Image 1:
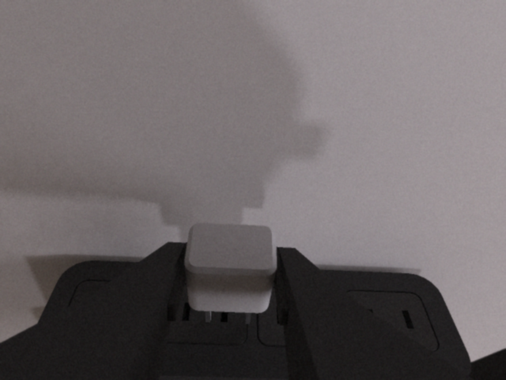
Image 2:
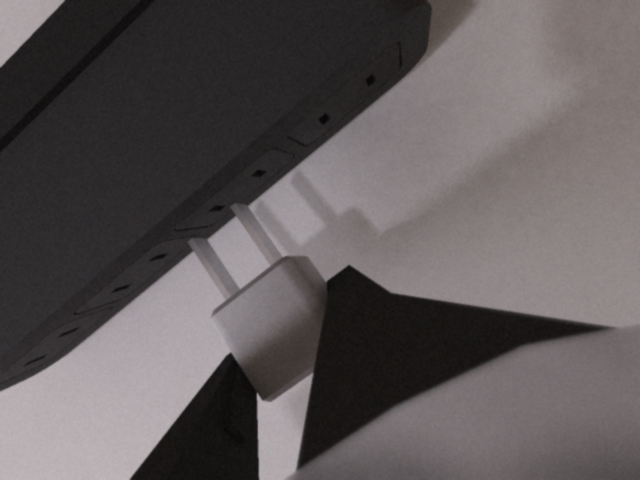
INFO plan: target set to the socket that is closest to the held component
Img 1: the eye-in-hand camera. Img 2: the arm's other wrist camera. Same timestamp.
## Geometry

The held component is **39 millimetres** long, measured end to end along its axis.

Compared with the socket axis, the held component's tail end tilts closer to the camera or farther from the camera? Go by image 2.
closer

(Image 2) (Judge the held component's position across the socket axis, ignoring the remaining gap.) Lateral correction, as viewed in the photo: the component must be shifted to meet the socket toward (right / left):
Right

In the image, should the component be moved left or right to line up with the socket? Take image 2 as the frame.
Right

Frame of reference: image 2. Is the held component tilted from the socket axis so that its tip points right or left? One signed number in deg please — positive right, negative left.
+3

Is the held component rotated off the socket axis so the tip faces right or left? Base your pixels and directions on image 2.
right
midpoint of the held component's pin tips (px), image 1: [228, 314]
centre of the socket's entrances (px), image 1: [205, 312]
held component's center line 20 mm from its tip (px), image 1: [229, 283]
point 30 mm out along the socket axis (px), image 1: [204, 252]
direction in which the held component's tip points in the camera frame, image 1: [-0.07, 0.68, 0.73]
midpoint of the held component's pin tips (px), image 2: [216, 221]
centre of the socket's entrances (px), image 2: [238, 191]
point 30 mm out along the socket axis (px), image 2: [318, 297]
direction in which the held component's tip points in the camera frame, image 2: [-0.57, -0.80, 0.17]
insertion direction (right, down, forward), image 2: [-0.60, -0.80, 0.05]
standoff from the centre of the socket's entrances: 2.8 mm
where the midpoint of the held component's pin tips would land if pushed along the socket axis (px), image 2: [209, 212]
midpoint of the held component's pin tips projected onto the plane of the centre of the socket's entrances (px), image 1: [228, 318]
